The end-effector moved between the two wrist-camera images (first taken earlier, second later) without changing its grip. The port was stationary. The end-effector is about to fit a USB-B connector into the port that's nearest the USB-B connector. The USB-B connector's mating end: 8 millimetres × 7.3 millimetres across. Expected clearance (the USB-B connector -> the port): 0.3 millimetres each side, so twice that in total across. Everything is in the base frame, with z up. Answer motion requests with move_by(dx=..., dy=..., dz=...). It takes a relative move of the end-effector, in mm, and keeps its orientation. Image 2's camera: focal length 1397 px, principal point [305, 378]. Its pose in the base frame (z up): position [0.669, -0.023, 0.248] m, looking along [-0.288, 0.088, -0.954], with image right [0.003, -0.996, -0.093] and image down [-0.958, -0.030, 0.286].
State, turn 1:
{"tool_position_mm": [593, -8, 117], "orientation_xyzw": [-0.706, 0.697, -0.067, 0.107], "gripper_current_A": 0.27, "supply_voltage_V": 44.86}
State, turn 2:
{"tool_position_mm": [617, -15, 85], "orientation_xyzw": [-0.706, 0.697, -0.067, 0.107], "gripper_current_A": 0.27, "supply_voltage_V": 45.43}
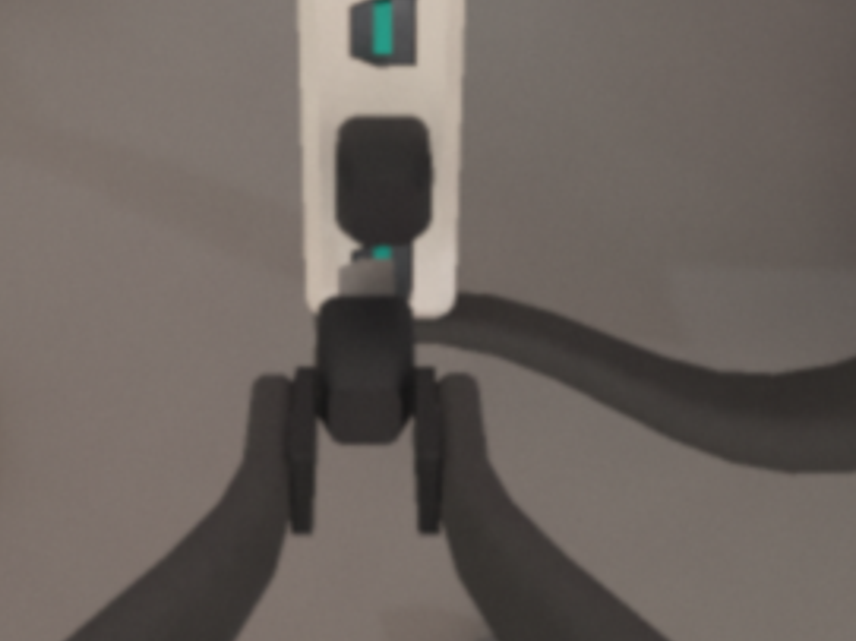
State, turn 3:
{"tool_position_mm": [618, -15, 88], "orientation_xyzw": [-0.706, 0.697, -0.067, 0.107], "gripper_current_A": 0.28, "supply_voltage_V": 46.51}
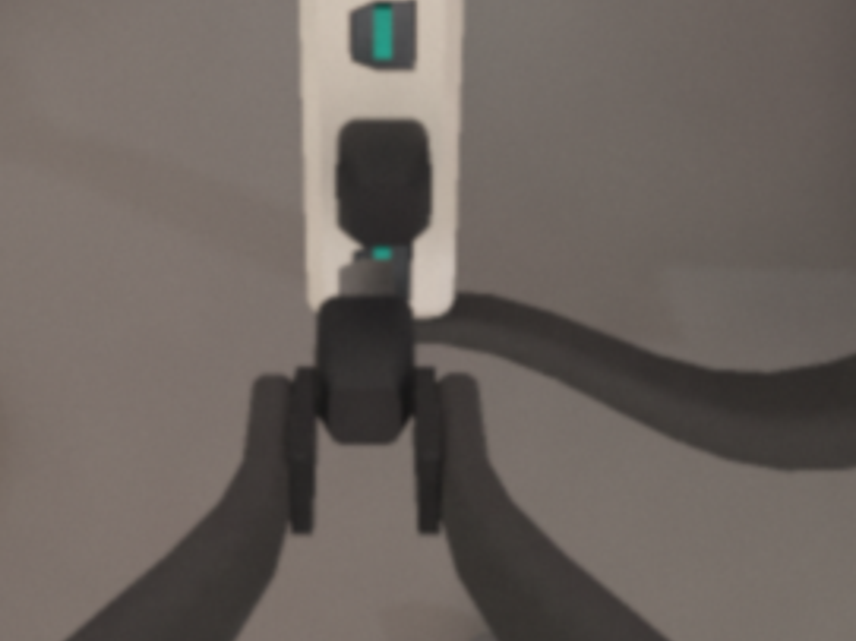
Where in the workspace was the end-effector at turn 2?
[617, -15, 85]

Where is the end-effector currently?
[618, -15, 88]
